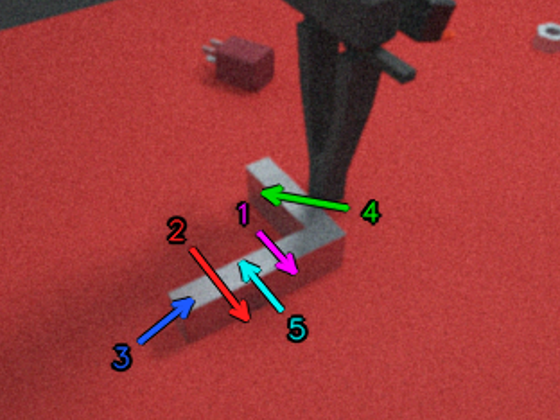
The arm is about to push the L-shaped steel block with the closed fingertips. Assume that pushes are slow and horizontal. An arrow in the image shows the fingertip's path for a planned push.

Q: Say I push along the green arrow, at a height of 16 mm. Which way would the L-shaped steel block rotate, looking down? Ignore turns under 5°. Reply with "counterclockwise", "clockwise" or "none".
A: counterclockwise
